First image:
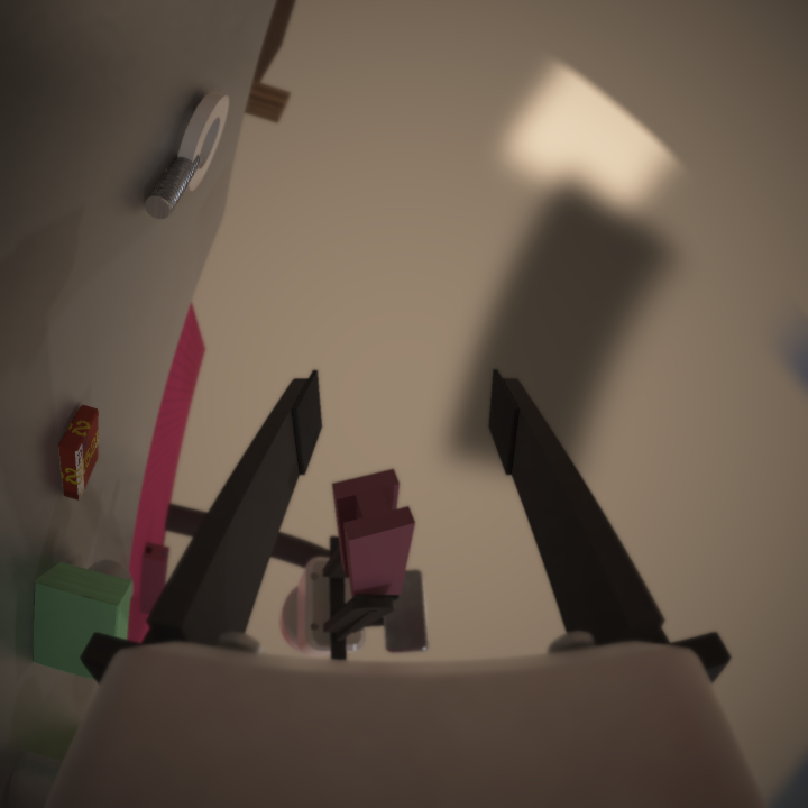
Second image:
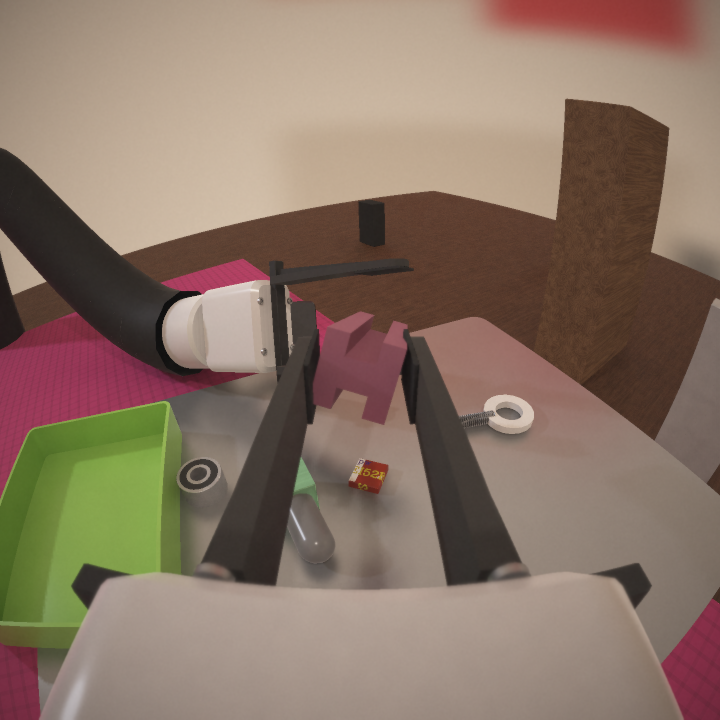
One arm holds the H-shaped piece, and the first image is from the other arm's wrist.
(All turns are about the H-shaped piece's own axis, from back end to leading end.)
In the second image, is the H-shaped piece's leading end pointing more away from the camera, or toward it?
away

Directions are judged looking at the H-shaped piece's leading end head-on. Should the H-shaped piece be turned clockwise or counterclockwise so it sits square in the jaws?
clockwise
